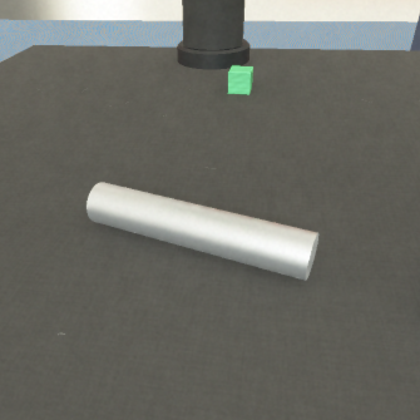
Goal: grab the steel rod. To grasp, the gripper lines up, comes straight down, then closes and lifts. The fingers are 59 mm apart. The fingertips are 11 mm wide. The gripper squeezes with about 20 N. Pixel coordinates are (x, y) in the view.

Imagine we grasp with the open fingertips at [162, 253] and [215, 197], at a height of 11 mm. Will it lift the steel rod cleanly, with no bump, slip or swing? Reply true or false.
true
